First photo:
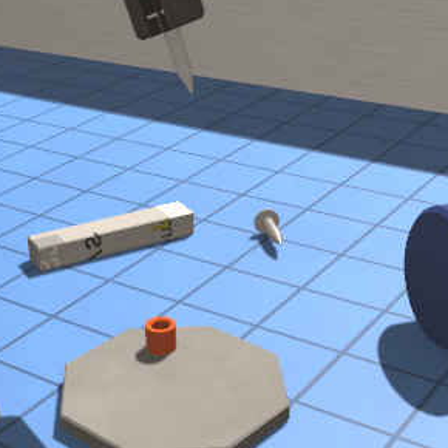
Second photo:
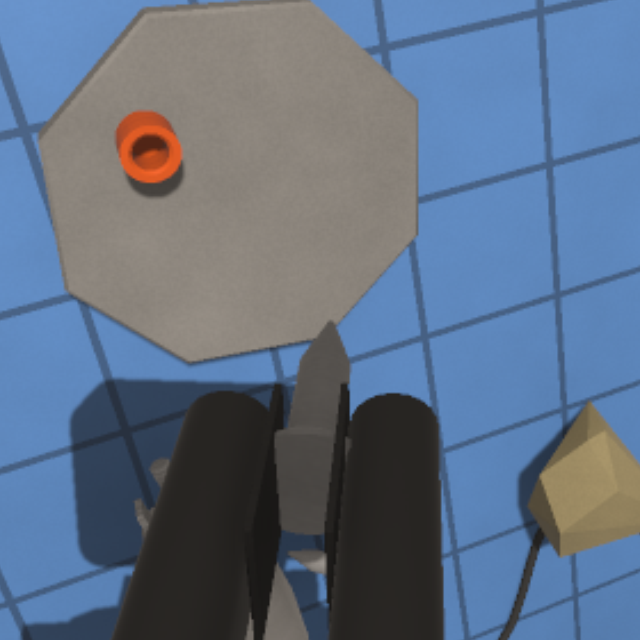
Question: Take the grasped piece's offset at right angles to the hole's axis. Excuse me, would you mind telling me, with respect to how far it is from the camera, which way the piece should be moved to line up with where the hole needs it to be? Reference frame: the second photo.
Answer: Farther from the camera
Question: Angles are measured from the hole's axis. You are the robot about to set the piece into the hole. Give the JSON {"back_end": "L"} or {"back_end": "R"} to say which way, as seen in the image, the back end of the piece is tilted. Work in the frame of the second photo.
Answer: {"back_end": "L"}
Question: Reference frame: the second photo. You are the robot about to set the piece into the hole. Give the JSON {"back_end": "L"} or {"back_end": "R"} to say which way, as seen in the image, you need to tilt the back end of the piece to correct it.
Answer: {"back_end": "R"}
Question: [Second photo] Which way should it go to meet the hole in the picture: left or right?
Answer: Left
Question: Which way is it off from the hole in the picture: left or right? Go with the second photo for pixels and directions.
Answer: Right
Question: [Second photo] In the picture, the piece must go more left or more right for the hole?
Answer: More left
